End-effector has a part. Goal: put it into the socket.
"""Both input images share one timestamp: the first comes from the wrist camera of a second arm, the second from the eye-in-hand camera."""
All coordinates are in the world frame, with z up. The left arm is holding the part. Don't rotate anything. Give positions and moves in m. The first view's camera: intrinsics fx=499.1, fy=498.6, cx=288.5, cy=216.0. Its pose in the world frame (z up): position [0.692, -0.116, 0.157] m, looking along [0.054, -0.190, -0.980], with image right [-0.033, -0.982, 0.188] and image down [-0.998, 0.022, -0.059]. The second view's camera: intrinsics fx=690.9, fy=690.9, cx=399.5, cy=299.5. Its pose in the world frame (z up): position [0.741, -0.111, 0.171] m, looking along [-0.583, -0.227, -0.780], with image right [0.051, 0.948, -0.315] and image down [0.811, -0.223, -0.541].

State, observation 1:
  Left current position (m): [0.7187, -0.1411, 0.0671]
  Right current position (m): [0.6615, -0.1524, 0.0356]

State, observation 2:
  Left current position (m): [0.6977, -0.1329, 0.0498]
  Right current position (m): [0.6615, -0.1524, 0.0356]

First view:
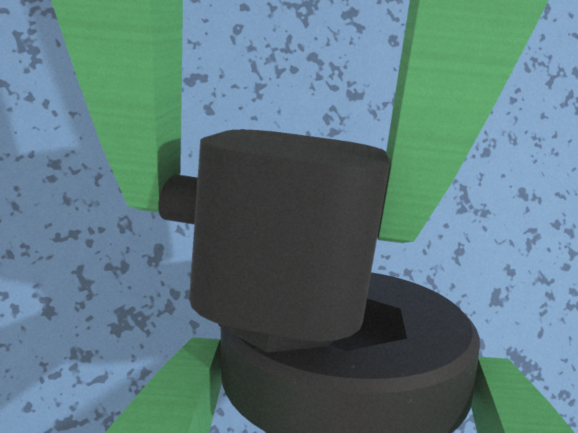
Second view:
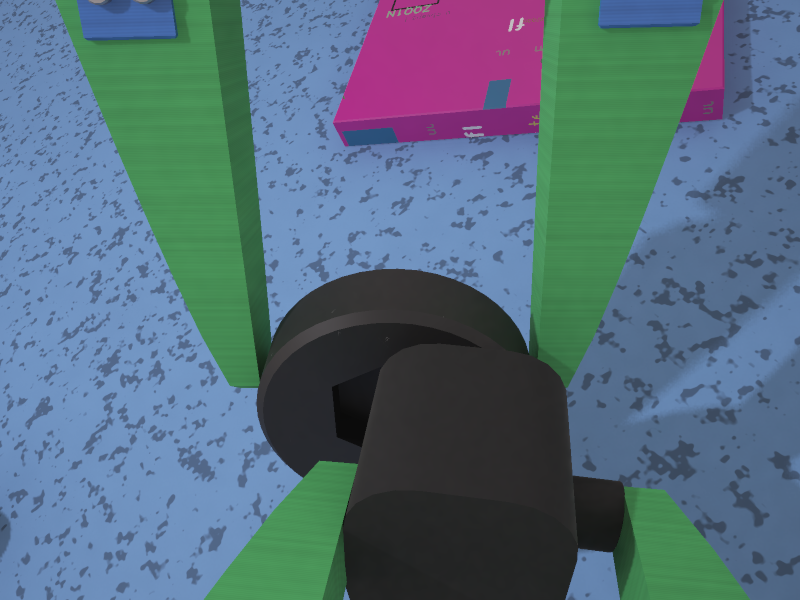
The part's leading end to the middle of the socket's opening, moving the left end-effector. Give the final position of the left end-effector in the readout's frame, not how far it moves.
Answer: [0.6972, -0.1498, 0.0474]
